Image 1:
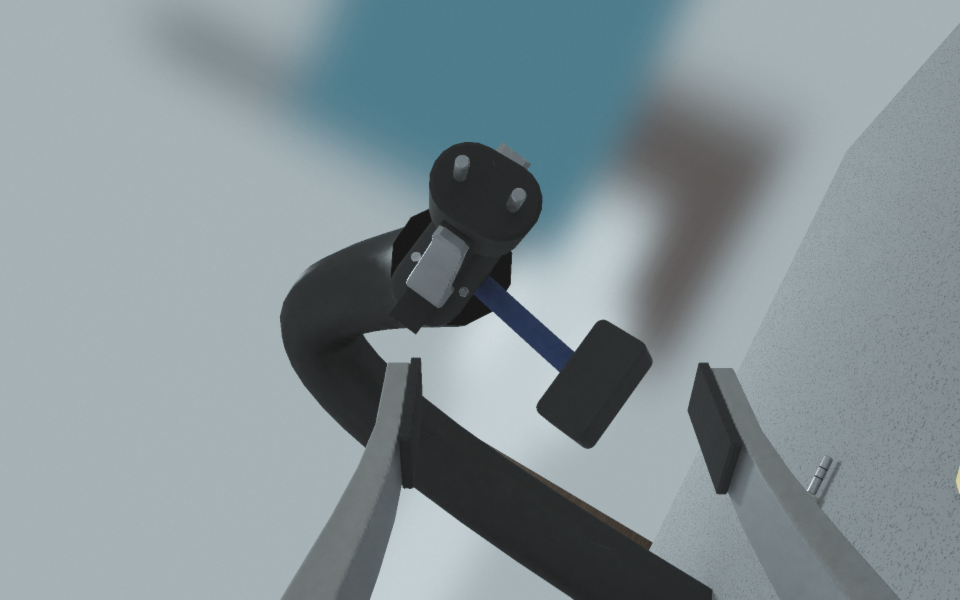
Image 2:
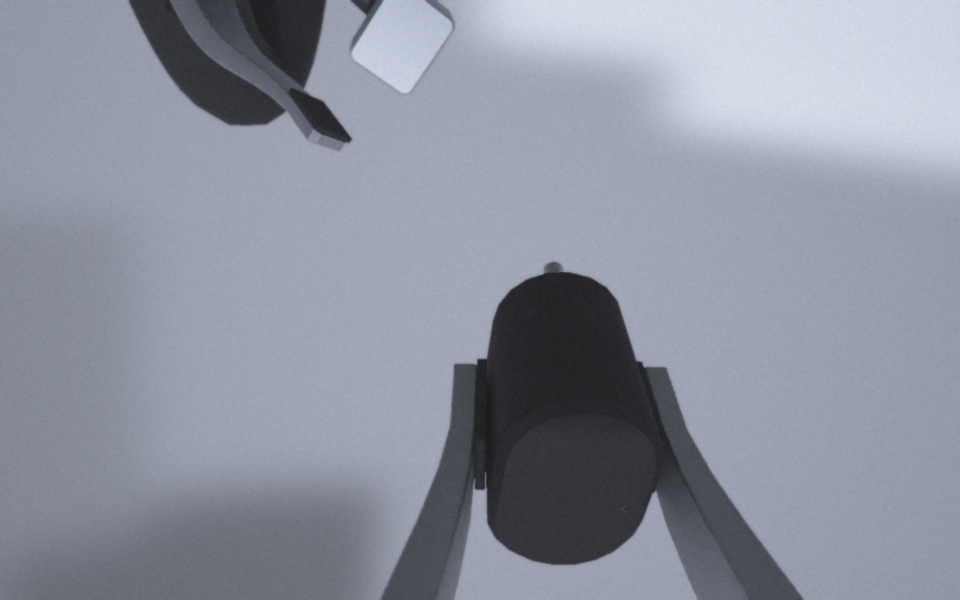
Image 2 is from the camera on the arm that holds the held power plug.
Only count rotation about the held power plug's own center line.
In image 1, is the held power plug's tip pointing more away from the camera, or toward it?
toward

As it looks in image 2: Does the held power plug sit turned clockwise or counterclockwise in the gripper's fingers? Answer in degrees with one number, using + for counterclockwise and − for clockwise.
-6

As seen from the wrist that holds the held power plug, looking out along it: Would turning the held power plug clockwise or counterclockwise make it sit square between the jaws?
counterclockwise

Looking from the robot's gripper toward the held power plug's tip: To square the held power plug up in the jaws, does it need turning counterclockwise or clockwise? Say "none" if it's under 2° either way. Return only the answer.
counterclockwise

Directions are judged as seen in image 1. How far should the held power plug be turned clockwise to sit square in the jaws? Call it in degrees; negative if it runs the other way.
+6
